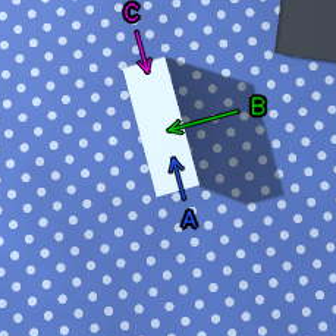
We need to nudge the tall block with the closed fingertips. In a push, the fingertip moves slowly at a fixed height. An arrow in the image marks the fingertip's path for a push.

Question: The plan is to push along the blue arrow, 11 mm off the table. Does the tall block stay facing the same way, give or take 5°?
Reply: Yes
